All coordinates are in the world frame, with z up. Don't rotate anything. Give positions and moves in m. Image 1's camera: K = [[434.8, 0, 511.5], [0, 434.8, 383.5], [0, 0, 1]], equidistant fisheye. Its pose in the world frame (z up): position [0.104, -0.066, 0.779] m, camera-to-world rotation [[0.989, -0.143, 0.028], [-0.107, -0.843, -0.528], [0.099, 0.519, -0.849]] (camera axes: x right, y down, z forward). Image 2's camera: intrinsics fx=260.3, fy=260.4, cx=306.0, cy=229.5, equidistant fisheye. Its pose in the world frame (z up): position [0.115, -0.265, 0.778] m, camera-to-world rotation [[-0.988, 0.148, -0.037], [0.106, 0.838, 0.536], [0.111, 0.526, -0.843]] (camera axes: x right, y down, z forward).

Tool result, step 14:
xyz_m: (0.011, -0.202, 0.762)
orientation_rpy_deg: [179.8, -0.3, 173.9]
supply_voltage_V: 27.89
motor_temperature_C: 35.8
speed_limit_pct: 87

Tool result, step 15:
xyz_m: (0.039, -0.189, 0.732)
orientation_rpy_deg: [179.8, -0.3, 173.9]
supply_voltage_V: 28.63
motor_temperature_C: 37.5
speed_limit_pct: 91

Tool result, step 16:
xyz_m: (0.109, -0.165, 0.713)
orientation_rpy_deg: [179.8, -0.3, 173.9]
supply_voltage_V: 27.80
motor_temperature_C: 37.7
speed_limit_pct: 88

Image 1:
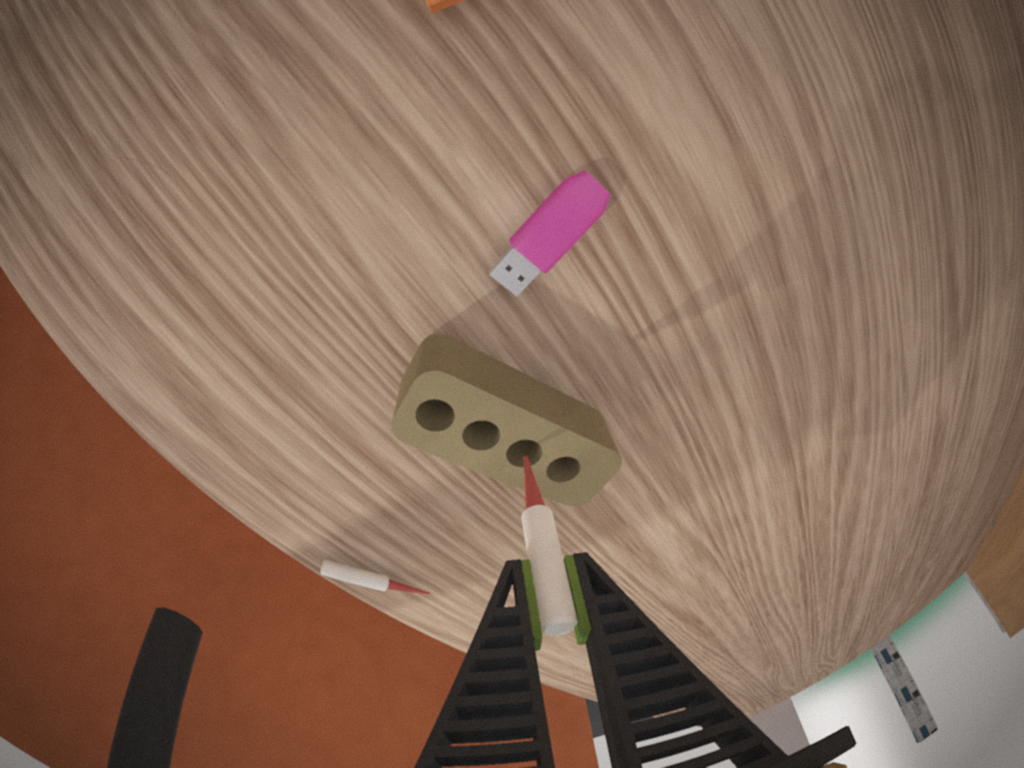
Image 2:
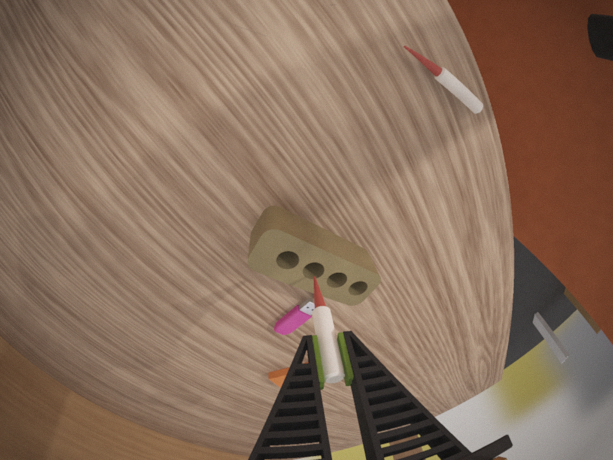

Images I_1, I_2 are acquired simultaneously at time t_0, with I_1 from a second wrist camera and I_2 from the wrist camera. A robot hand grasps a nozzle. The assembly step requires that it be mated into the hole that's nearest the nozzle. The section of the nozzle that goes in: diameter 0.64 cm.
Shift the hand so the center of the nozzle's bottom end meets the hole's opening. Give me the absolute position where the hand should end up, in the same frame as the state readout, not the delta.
(0.109, -0.167, 0.709)
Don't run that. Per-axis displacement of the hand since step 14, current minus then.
(0.098, 0.037, -0.049)
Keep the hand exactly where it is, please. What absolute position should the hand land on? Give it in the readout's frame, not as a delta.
(0.109, -0.165, 0.713)
